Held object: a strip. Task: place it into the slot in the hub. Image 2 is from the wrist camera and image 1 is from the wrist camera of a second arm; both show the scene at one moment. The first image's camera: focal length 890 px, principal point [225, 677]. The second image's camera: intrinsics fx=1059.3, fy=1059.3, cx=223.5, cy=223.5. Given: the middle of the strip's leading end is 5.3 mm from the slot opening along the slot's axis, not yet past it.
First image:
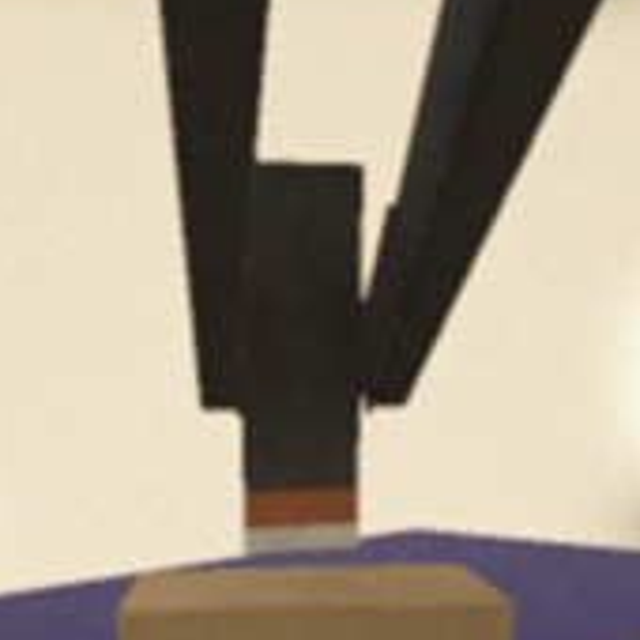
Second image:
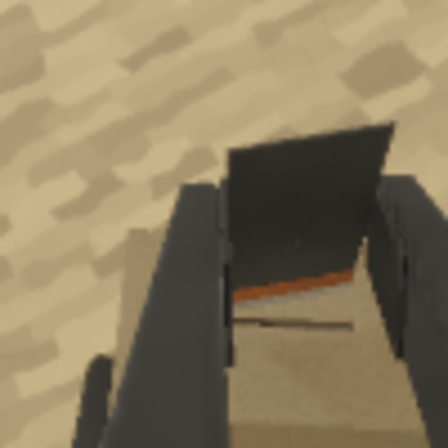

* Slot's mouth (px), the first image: [305, 582]
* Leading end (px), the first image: [301, 549]
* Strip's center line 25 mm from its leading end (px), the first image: [301, 397]
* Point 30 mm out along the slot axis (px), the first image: [305, 399]
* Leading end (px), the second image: [289, 299]
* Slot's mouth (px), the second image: [290, 323]
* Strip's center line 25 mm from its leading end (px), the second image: [296, 244]
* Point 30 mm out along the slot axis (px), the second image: [299, 261]
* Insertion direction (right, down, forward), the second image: [0.01, 0.39, 0.92]
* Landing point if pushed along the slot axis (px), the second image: [288, 309]
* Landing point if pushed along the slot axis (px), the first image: [301, 580]
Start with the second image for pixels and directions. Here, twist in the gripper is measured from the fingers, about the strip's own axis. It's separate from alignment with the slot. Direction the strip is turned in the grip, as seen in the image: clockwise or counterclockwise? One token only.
counterclockwise
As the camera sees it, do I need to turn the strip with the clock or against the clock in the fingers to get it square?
with
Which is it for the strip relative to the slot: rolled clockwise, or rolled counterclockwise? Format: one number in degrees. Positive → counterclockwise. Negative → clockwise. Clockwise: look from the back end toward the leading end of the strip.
13
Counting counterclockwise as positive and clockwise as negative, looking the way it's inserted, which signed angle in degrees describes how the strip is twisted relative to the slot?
13°
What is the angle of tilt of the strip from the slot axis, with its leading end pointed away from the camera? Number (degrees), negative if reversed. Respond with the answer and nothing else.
0
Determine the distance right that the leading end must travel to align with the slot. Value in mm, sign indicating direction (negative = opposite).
0.6
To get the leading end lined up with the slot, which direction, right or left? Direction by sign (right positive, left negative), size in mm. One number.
0.6
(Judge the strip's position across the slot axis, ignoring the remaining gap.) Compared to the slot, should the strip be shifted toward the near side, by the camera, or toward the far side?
Toward the near side, 2.5 mm.
